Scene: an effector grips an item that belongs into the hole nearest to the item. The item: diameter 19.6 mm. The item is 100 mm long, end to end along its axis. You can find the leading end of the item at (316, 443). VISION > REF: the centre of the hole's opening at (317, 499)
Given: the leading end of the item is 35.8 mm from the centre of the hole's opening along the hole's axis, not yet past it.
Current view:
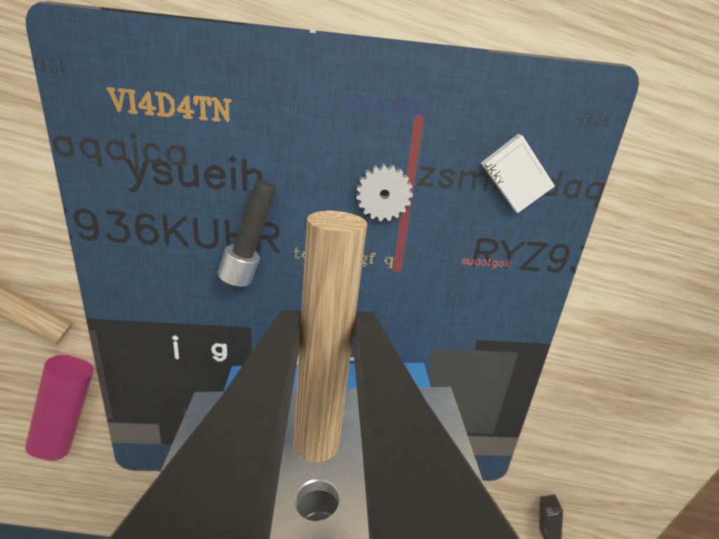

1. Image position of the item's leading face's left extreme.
(293, 443)
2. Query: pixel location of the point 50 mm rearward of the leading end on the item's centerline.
(325, 346)
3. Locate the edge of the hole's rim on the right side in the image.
(338, 496)
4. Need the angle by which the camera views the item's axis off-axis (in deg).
43°
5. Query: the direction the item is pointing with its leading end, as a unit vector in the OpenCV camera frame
[-0.11, 0.90, 0.43]
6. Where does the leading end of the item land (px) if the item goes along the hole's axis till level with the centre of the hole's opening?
(318, 499)
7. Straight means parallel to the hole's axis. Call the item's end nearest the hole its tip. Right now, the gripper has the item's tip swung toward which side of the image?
Left
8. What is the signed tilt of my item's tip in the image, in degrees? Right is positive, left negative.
-6°
